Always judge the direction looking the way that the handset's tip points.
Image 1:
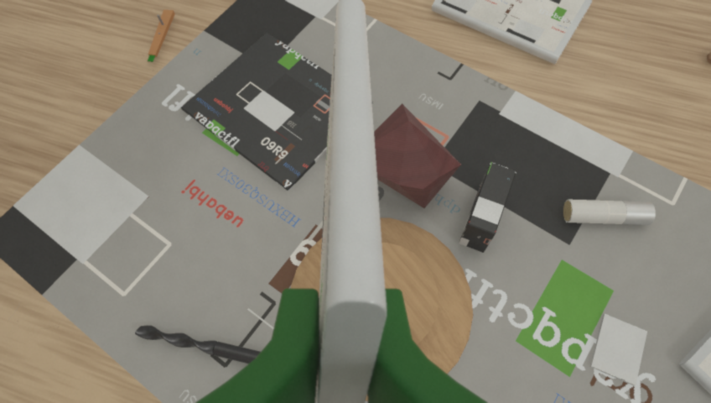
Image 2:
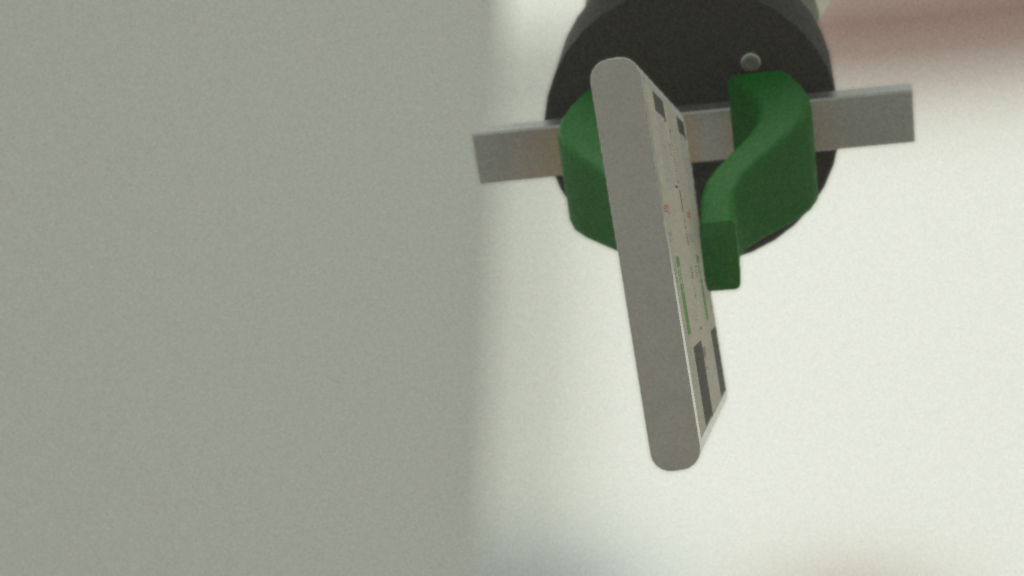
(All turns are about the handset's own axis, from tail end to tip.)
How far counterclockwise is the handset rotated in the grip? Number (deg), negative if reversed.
-4.2

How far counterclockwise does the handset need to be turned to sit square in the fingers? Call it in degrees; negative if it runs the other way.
4.2
